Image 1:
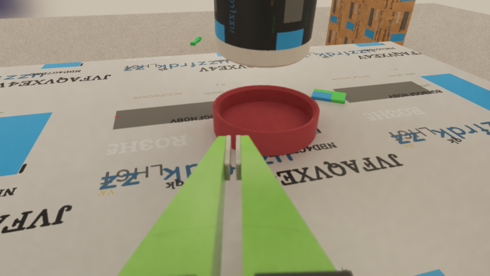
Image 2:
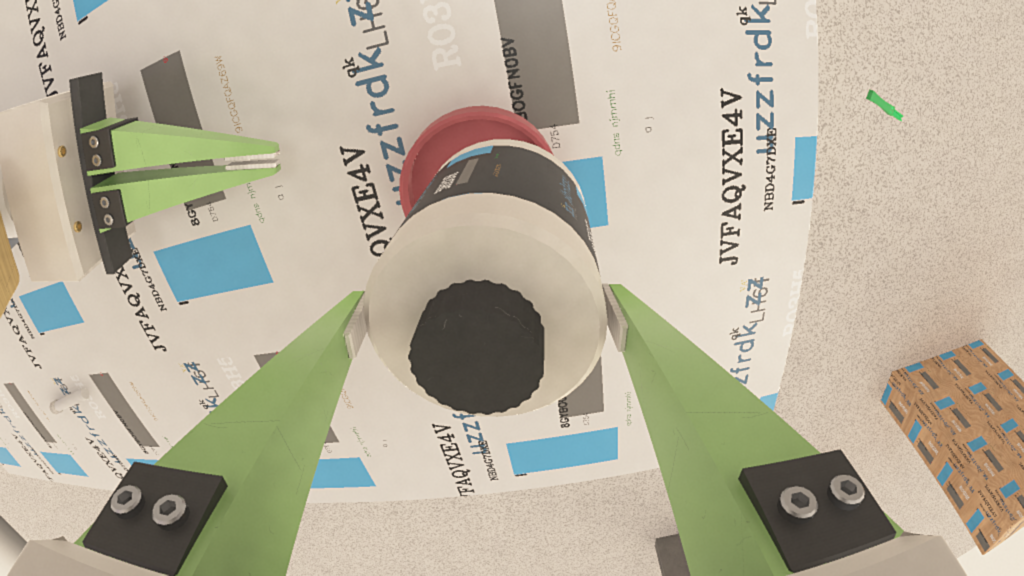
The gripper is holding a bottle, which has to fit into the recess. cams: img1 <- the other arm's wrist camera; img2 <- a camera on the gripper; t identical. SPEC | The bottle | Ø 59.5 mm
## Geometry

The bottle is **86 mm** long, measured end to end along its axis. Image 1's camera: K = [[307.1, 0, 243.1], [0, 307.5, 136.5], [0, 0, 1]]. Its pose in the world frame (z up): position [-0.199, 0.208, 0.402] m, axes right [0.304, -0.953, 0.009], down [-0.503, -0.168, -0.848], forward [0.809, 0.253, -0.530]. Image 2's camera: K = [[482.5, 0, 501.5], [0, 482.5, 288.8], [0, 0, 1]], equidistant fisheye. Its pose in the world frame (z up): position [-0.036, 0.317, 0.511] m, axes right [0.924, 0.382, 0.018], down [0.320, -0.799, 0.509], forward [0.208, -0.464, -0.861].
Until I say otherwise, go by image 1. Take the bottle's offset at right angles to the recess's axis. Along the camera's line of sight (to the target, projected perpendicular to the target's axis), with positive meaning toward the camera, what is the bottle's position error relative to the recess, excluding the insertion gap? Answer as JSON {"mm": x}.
{"mm": -9.5}
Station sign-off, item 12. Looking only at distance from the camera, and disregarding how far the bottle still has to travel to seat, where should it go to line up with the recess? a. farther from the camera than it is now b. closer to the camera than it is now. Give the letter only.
b
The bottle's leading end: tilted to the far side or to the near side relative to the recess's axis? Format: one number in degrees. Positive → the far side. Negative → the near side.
6
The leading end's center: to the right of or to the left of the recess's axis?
Left
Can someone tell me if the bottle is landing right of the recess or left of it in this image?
It's landing left of it.
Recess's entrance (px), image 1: (265, 105)
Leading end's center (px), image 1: (262, 49)
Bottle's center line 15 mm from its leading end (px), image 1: (263, 25)
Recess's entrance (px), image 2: (480, 192)
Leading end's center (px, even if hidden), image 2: (504, 216)
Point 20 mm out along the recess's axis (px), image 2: (478, 208)
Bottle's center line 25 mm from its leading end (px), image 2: (499, 245)
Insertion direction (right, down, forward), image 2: [-0.02, -0.51, 0.86]
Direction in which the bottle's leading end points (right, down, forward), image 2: [0.08, -0.51, 0.86]
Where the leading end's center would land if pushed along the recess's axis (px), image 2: (502, 186)
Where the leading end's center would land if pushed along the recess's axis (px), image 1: (260, 99)
